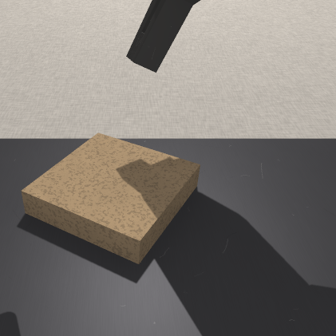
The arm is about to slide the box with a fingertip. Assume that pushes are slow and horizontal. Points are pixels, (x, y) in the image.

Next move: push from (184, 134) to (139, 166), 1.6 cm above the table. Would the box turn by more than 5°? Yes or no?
No
